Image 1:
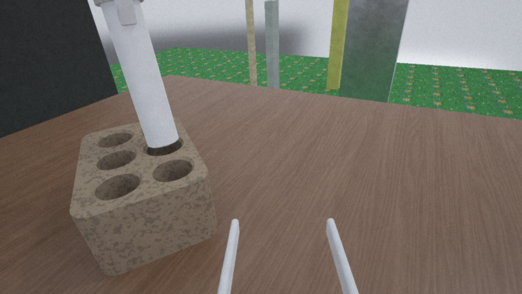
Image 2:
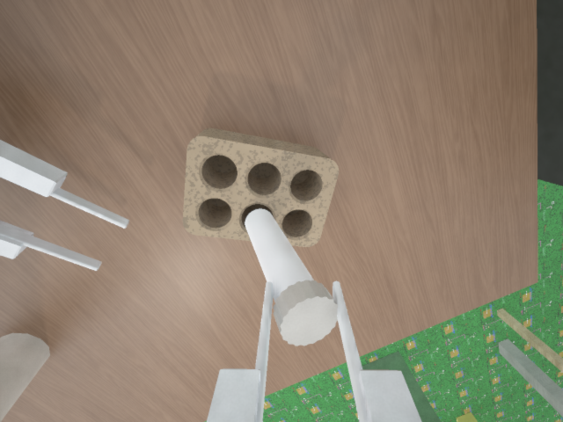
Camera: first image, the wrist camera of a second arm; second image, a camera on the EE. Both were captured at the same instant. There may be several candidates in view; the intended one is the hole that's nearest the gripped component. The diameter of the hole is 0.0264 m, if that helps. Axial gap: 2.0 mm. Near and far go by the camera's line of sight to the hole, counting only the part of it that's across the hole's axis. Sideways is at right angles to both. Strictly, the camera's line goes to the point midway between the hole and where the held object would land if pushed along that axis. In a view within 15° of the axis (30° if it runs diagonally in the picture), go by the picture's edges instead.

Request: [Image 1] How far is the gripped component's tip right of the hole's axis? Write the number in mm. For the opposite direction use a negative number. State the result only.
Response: +0.6
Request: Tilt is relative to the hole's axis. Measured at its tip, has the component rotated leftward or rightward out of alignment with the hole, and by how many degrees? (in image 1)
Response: Rightward, 2°
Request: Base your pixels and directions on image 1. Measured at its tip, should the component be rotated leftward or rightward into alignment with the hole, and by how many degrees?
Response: Leftward, 2°
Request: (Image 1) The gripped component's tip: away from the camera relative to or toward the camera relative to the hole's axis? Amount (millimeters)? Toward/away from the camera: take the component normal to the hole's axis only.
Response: away, 1.2 mm
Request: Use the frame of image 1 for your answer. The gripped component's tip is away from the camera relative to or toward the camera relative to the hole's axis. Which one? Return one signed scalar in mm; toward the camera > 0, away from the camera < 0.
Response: -1.2
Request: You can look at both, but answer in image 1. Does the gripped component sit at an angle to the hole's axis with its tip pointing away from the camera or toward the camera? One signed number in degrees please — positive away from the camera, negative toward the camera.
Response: -10
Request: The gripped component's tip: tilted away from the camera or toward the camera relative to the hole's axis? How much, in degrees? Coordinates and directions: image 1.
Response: toward, 10 deg
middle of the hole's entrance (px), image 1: [163, 145]
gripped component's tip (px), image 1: [163, 142]
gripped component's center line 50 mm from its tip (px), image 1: [143, 77]
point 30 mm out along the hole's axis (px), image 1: [154, 109]
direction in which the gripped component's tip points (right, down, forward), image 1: [0.14, 0.91, 0.39]
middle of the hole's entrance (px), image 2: [257, 219]
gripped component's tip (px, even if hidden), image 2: [259, 221]
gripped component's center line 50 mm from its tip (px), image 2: [275, 254]
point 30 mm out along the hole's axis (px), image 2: [259, 237]
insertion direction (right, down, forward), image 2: [-0.12, -0.40, 0.91]
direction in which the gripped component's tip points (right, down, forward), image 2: [-0.29, -0.39, 0.87]
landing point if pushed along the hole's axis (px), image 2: [258, 220]
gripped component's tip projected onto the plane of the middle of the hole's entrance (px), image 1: [164, 144]
